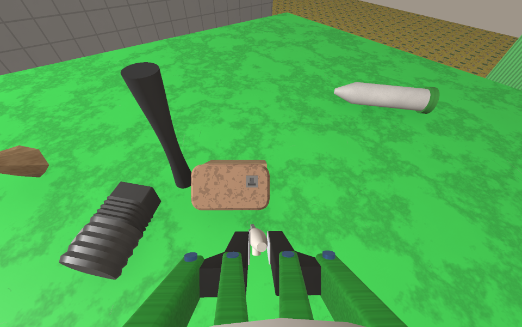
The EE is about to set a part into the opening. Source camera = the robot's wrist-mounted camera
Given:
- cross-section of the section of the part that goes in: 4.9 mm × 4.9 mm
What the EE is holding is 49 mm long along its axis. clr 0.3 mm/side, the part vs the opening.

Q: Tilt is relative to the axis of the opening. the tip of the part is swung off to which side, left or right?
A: left

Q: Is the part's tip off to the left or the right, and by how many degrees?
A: The left, 6°

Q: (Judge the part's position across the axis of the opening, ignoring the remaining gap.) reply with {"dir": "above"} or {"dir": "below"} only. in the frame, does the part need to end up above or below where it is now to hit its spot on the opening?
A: {"dir": "above"}

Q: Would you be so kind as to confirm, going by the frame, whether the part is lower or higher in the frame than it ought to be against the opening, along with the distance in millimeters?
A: Lower, 32 mm

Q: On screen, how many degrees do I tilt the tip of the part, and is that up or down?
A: 6°, up

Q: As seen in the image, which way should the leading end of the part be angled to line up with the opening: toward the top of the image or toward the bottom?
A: top
